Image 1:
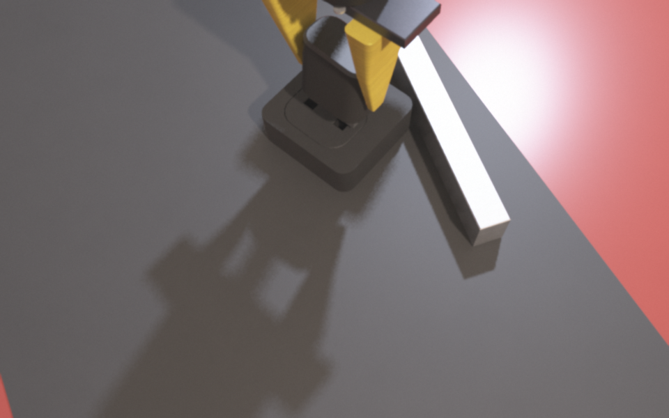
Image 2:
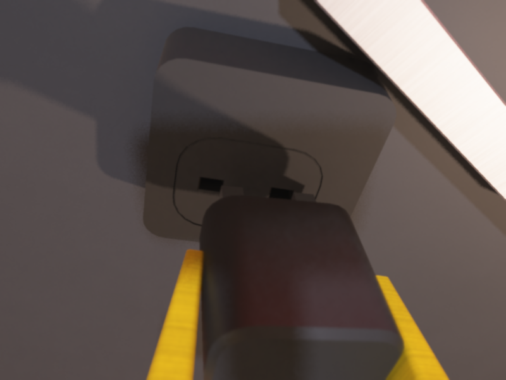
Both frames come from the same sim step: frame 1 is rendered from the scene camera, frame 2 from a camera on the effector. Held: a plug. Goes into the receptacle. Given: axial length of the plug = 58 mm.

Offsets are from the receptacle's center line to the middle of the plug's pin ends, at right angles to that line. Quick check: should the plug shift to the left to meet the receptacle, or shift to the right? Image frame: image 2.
It should shift to the left.
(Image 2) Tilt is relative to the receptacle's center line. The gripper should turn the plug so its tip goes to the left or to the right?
So the tip goes to the right.
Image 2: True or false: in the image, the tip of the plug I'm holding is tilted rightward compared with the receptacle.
False
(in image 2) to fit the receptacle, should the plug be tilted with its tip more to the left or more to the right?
right
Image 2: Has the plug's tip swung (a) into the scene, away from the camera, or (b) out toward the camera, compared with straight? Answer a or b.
a
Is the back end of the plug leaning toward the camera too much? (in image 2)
Yes
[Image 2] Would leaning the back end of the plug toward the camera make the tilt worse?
Yes
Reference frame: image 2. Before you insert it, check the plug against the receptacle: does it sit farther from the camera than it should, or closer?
Closer
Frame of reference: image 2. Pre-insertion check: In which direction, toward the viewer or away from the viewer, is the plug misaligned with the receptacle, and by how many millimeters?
Toward the viewer, 1.2 mm
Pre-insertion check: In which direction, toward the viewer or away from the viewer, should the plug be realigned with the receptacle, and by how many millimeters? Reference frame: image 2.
Away from the viewer, 1.2 mm
